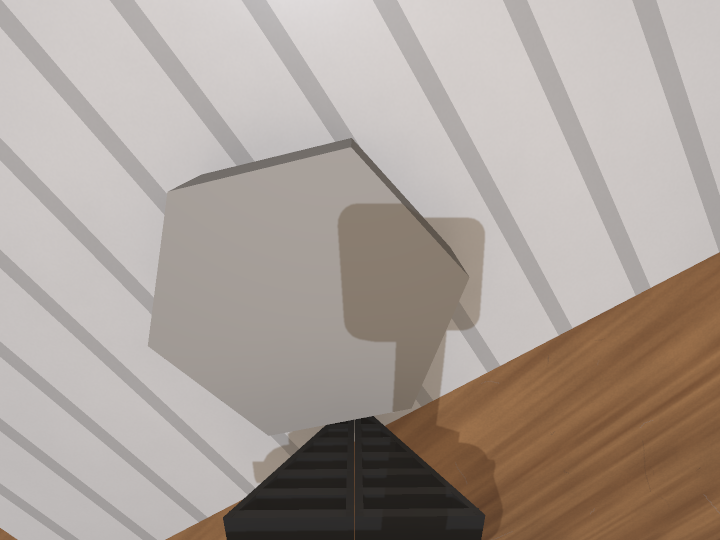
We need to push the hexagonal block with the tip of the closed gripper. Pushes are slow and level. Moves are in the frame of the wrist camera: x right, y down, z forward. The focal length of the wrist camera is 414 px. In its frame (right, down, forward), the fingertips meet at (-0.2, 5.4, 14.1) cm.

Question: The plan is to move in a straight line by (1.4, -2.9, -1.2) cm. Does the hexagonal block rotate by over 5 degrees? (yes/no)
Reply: yes

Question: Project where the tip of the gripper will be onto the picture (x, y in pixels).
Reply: (398, 348)

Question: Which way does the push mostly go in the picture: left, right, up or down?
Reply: up

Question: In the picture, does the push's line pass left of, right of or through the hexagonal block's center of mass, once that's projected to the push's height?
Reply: Right of it

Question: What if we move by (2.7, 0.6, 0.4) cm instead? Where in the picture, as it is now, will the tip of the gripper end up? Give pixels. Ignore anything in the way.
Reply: (431, 440)

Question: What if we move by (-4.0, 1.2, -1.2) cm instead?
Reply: (224, 480)
